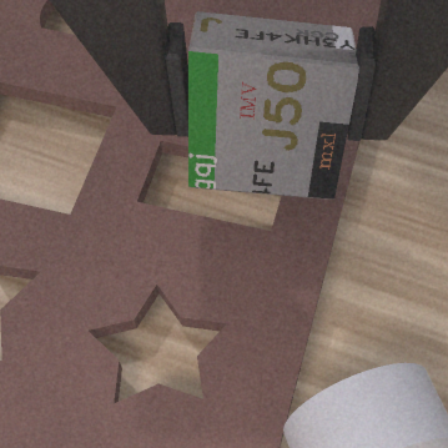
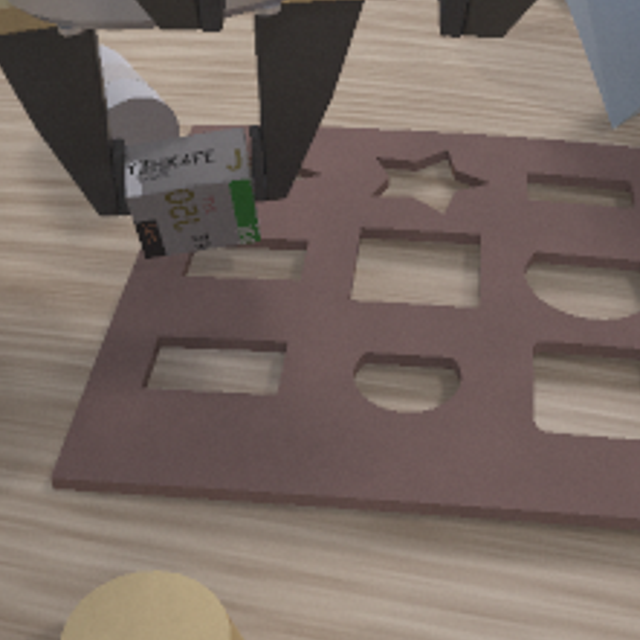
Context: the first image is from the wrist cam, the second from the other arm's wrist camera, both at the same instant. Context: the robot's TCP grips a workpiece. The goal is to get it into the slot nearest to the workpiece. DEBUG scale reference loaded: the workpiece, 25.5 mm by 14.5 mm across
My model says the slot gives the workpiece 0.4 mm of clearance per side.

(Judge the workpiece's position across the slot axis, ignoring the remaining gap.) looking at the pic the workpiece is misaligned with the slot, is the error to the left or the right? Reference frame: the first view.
to the right
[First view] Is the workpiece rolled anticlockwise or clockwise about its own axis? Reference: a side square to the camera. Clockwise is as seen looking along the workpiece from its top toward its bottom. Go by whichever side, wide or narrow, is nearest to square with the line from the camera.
Anticlockwise
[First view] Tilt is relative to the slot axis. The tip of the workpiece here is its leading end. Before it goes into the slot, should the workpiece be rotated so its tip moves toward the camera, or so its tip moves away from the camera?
It should be rotated so its tip moves away from the camera.
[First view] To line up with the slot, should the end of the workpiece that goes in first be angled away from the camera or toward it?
away
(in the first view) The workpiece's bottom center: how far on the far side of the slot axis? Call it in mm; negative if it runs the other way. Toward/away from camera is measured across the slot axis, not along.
-4.2
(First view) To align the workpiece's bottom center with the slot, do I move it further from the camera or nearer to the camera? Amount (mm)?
4.2 mm further
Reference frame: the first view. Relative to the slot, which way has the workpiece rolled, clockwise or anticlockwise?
Anticlockwise
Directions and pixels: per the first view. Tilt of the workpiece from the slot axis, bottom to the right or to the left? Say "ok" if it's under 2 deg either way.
Left
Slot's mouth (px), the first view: [214, 184]
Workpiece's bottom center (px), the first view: [262, 173]
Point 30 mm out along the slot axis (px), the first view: [203, 39]
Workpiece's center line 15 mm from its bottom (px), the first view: [270, 85]
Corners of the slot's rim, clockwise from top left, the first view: [160, 140], [289, 168], [270, 231], [136, 201]
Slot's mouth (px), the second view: [245, 257]
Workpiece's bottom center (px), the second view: [201, 225]
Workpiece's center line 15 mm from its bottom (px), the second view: [190, 182]
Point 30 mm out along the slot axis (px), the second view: [235, 140]
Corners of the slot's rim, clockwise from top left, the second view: [195, 236], [309, 240], [300, 280], [181, 276]
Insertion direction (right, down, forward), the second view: [0.03, 0.64, 0.77]
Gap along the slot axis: 7.3 mm
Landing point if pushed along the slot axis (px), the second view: [204, 252]
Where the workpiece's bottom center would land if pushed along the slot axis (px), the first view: [261, 201]
